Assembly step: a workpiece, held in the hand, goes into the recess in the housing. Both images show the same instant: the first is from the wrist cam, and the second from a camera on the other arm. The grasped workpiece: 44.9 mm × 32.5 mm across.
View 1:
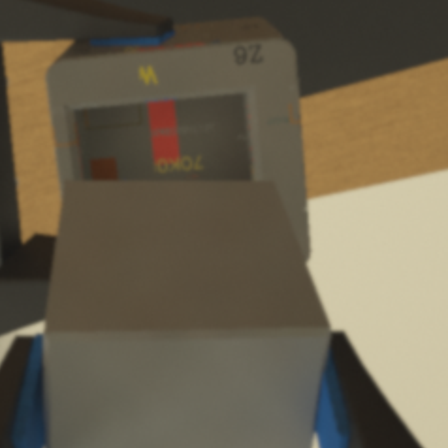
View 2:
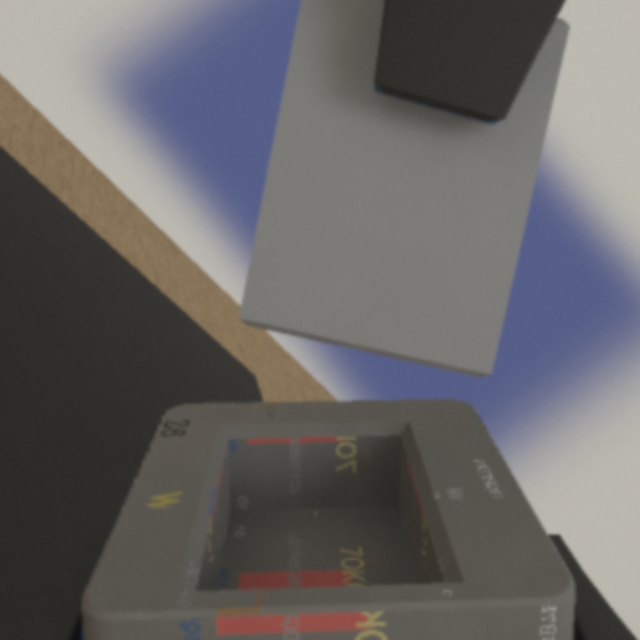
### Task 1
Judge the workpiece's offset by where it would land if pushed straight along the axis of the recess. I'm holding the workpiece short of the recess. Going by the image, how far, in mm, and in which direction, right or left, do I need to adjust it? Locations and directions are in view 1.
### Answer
1 mm, left
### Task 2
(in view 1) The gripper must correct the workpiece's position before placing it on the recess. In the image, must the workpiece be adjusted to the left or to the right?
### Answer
To the left
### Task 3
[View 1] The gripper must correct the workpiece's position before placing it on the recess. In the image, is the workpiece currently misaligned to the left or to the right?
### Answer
To the right
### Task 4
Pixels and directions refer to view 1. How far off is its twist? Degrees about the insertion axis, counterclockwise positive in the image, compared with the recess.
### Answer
-8
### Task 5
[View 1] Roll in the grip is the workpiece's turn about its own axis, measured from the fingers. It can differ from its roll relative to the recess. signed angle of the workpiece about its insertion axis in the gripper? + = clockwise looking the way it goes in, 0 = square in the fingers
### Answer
+4°
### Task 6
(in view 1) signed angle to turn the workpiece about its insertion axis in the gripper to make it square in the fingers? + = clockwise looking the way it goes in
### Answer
-4°
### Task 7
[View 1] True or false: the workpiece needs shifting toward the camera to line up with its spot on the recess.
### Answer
True
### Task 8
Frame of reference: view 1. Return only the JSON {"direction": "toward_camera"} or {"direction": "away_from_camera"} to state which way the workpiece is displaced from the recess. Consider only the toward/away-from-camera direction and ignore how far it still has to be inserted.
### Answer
{"direction": "away_from_camera"}
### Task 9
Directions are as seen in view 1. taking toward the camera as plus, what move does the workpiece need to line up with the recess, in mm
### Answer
+8 mm
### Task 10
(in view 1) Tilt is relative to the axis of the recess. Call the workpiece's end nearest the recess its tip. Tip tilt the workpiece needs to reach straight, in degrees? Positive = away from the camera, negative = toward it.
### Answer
+11°
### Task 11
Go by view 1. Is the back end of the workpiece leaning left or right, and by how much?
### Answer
Right, 5°
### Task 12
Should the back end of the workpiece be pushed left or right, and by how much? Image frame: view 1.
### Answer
Left, 5°
